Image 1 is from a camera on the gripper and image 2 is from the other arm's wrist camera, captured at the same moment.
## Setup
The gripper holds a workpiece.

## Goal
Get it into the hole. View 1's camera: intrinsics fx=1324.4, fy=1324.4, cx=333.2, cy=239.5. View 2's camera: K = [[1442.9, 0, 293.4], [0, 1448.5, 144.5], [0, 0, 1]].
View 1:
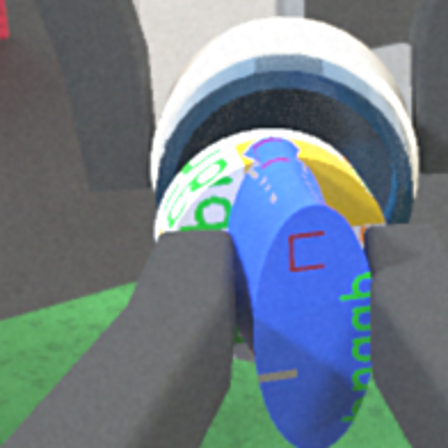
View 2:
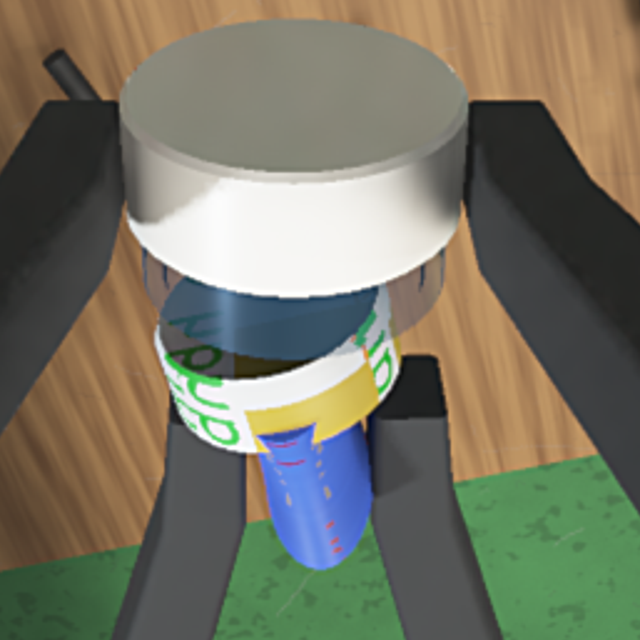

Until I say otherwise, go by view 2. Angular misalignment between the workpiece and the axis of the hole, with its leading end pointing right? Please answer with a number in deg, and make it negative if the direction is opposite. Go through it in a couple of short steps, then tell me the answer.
Leading end at [267, 301]
20 mm back along its center line: [303, 418]
If it were straight, that would be at [268, 427]
The difference has a component of 34.5 px right
At about 7.65 px/mm, that's 34.5 / 7.65 = 4.5 mm
Its back end leans asin(4.5 / 20) = 13° that way, so its leading end points left
Answer: -13
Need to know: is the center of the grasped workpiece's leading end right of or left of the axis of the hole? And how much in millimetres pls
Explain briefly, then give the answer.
Leading end at [267, 301], hole at [293, 266]
Gap along the axis ≈ 6.6 mm
Pushed straight in, it lands at [266, 257]
Its miss has a component of 26.9 px left
Scale that way ≈ 8.27 px/mm
Offset = 26.9 / 8.27 = 3.3 mm
Answer: 3.3 mm left
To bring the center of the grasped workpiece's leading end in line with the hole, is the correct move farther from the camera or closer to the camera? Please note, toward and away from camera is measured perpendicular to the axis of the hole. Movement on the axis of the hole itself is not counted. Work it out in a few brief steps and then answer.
View 2: leading end at [267, 301], hole at [293, 266]
View 1: leading end at [261, 228], hole at [285, 195]
Let g be the gap along the axis, d the offset away from view 2's camera, and s the offset to the right in view 2
s ≈ -3.2 mm
In view 2 it looks 4.3 mm out along the axis: 0.83 g - 0.56 d - 0.01 s = 4.3
In view 1 it looks 4.5 mm out along the axis: 0.36 g + 0.93 d - 0.05 s = 4.5
Solving: g = 6.6 mm, d = 2.1 mm
Answer: closer
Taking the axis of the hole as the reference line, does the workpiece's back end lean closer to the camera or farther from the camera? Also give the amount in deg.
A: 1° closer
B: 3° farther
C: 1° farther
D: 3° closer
B
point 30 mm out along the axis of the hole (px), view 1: [284, 286]
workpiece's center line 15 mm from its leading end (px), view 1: [286, 277]
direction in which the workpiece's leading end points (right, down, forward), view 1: [-0.26, -0.42, 0.87]
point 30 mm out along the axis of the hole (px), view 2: [293, 458]
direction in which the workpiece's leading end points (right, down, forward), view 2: [-0.22, -0.82, -0.52]
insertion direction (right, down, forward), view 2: [0.00, -0.87, -0.49]
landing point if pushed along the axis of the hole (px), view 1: [262, 210]
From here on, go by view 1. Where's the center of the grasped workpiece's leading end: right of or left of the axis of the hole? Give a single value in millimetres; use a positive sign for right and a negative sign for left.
-3.1
